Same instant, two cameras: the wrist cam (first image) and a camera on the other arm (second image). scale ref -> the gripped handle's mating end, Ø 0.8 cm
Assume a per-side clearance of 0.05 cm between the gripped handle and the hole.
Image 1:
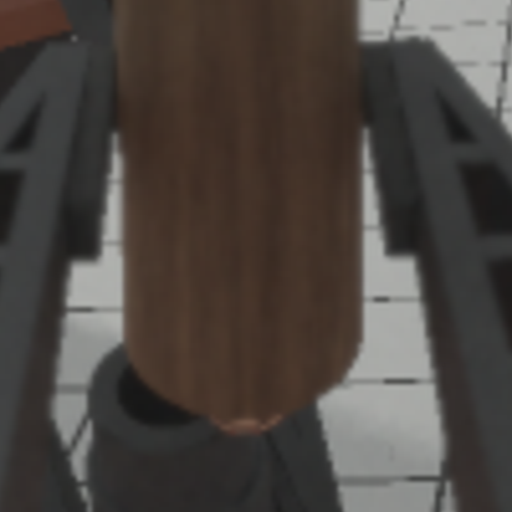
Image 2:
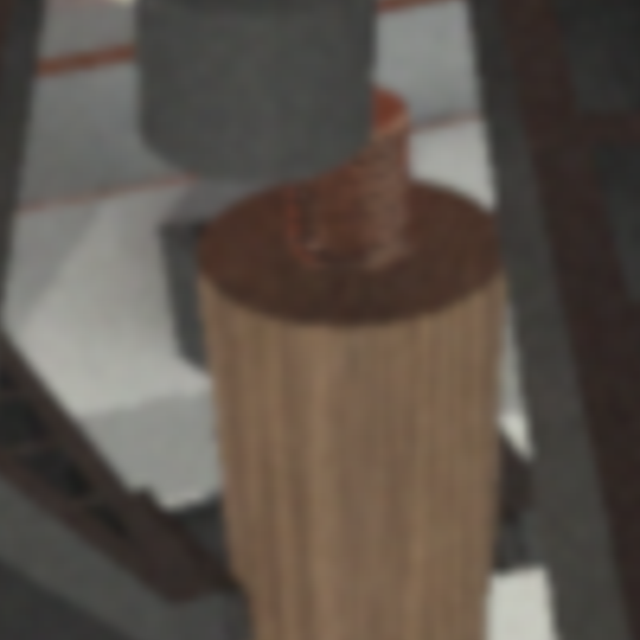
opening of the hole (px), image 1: (167, 387)
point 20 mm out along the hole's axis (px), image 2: (255, 399)
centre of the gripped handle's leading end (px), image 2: (347, 107)
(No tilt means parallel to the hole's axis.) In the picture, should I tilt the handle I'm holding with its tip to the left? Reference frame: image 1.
No
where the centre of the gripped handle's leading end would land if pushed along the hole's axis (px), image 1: (245, 405)
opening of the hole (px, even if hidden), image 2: (255, 130)
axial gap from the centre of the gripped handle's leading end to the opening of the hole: 1 mm
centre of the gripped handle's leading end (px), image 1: (245, 400)
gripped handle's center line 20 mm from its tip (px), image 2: (356, 372)
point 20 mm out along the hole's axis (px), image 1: (148, 238)
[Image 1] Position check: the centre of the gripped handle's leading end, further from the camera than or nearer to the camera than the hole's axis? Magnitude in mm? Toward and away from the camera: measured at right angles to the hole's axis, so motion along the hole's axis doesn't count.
3 mm nearer
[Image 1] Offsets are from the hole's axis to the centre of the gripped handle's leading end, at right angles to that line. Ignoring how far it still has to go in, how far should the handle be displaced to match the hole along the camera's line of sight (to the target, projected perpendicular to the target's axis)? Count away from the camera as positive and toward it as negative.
+3 mm
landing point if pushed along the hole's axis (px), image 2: (347, 95)
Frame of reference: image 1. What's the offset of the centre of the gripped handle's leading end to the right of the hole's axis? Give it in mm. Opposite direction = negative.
7
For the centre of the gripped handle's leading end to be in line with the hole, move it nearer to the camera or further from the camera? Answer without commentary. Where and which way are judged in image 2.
nearer
